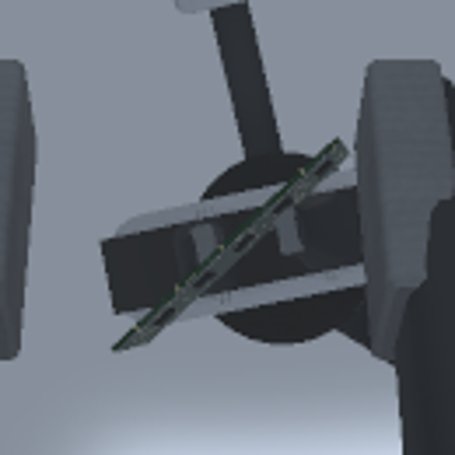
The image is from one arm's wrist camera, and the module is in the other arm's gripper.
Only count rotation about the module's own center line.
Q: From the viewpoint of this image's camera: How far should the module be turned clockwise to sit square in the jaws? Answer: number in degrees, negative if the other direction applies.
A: 31

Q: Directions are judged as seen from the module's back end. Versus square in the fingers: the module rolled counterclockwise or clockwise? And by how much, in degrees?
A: 31° clockwise
